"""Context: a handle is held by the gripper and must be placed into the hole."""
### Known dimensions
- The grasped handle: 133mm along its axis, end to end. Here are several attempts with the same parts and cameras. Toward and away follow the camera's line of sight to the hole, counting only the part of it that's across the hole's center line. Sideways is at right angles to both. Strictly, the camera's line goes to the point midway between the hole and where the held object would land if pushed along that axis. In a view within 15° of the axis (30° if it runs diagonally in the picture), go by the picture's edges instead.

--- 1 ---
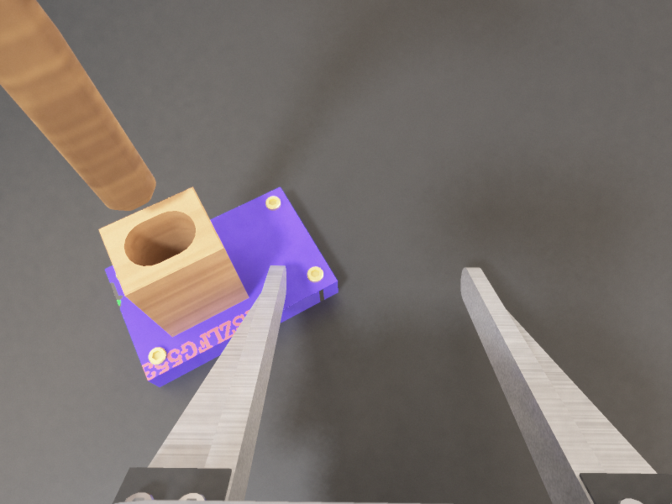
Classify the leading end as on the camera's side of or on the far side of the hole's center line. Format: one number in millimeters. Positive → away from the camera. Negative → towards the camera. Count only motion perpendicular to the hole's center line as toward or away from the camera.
8.7
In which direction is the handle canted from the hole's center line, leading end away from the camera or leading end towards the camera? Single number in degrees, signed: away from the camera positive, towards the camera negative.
-3
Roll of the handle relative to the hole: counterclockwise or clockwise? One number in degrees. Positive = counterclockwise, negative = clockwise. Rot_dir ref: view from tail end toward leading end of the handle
3
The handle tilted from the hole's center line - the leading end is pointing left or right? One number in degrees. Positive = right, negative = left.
1
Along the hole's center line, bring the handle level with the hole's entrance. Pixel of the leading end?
(146, 213)
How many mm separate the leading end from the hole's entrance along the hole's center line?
7.1 mm

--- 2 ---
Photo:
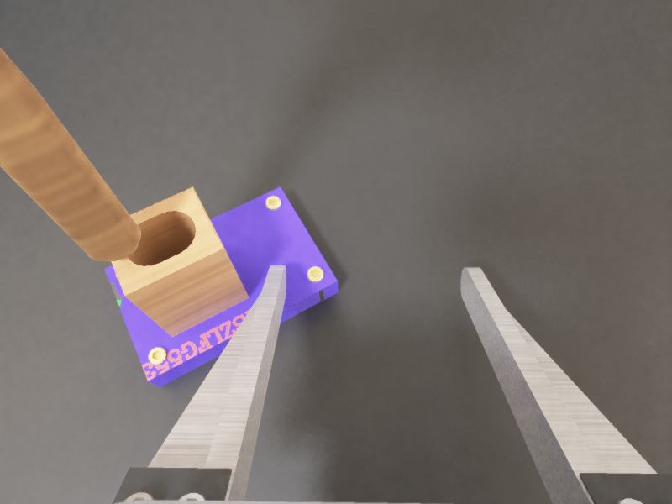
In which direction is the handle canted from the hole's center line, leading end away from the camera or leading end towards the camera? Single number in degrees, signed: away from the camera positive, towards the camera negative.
-6
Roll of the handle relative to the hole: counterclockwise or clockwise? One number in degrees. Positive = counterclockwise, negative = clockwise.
0
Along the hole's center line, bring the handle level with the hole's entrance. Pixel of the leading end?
(125, 254)
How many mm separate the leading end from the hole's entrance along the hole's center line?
2.5 mm

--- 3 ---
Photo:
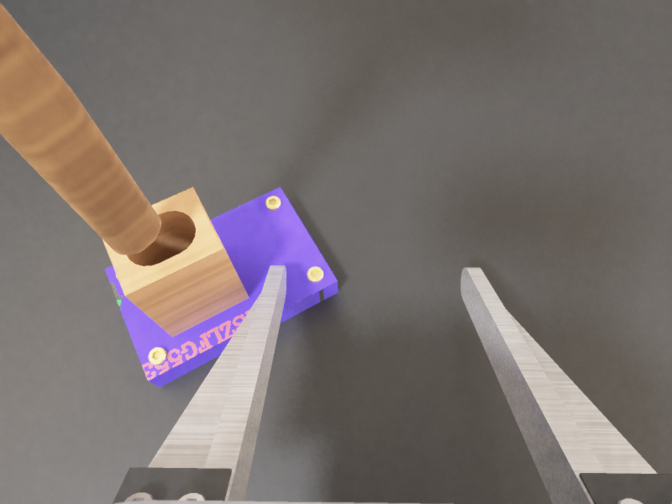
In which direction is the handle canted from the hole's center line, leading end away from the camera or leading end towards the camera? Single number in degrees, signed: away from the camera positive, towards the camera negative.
0
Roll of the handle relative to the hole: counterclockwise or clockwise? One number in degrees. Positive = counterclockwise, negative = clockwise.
19
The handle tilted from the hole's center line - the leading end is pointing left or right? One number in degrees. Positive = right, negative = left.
0
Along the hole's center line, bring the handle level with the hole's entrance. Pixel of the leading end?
(147, 246)
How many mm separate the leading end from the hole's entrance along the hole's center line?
3.3 mm

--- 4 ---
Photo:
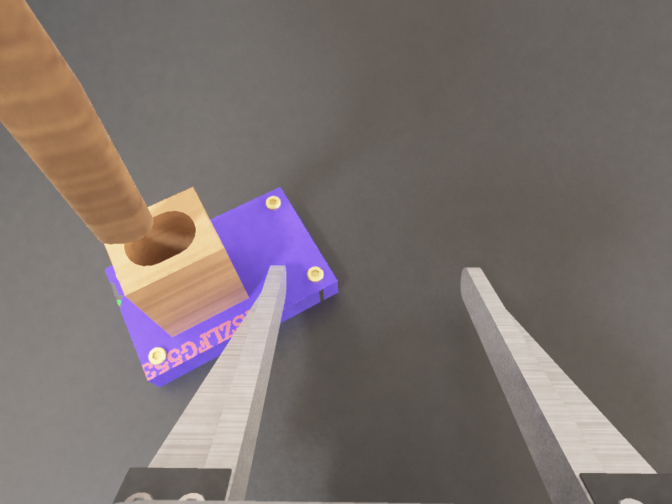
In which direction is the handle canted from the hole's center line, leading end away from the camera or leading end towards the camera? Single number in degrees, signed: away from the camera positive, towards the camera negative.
4
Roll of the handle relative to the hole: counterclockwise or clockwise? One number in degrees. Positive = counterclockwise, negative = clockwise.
-10
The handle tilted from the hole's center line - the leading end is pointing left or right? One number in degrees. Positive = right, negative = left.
-3
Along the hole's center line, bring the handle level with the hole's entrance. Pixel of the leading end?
(141, 248)
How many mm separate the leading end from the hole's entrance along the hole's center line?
8.1 mm

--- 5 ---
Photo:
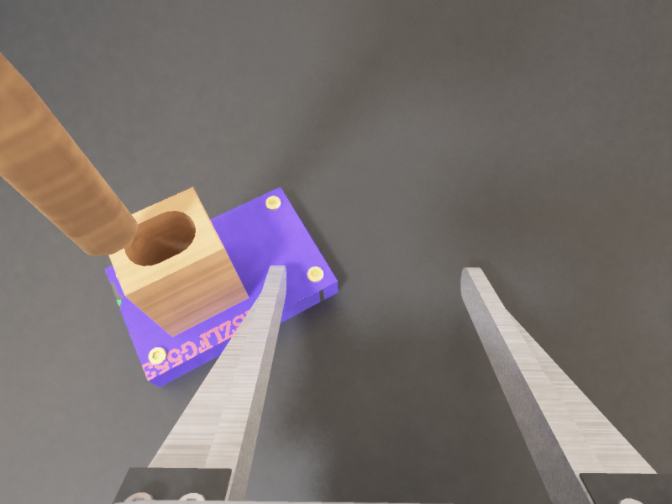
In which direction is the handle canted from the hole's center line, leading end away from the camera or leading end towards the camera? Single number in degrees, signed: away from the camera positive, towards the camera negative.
0
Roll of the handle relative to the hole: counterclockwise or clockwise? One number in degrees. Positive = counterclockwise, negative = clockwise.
5
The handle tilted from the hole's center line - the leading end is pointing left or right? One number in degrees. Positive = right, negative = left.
0
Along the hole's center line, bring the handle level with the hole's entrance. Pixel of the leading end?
(130, 256)
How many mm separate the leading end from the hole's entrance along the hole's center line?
8.1 mm

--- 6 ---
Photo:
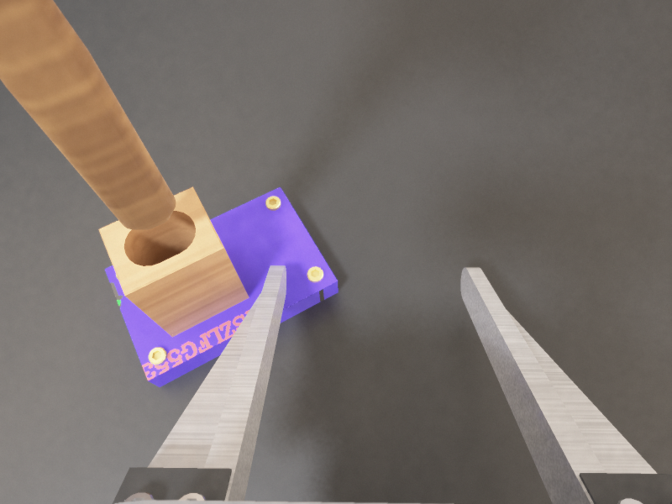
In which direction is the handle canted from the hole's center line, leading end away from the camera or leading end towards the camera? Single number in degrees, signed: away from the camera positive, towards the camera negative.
0
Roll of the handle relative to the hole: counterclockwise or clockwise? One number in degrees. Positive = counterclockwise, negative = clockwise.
0
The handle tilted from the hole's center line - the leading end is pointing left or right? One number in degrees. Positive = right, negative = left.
0
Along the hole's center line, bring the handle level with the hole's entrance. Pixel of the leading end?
(167, 237)
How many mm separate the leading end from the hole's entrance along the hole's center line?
10.3 mm
